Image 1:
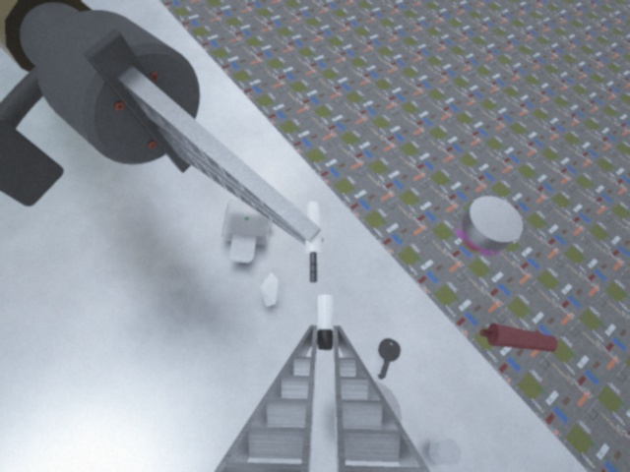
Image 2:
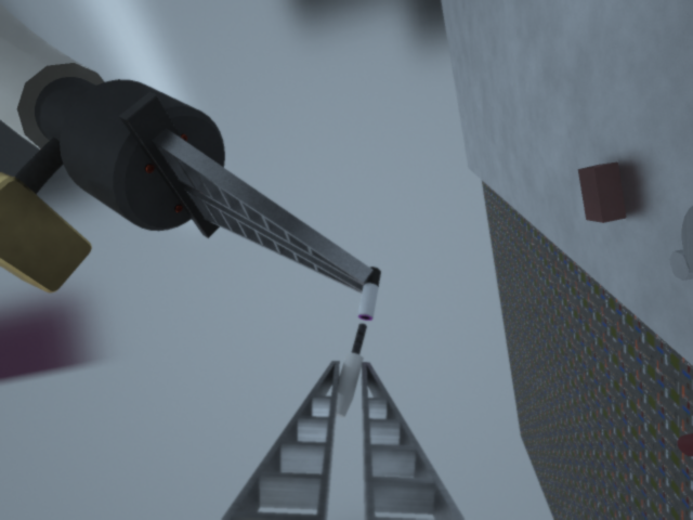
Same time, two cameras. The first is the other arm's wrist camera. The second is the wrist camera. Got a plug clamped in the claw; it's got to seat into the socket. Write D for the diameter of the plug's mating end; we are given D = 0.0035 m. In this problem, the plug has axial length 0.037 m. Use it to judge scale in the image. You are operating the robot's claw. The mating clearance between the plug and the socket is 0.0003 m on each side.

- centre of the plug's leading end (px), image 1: (313,282)
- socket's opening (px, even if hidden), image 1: (325,294)
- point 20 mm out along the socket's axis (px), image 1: (326,251)
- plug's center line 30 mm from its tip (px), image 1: (313,218)
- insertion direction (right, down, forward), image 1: [-0.02, 0.97, -0.24]
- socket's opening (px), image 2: (365,317)
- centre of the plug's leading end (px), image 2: (363,324)
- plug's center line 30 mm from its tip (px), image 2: (344,395)
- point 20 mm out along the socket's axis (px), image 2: (357,362)
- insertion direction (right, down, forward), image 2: [0.19, -0.86, 0.48]
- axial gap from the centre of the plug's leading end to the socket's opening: 5.4 mm
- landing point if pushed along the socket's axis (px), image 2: (365,312)
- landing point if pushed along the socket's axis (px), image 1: (313,294)
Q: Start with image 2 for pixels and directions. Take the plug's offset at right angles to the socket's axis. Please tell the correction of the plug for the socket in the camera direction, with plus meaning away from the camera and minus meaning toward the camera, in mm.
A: +5.7 mm
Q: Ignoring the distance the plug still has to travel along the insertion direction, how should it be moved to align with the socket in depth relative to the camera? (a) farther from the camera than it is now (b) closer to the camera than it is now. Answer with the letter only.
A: a
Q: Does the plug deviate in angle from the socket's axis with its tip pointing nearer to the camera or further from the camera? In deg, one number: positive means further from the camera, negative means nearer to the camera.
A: 1
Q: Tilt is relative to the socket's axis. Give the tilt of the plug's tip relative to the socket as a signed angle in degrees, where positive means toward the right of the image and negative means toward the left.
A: +4°
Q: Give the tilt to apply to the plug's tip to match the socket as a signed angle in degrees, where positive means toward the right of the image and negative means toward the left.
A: -4°
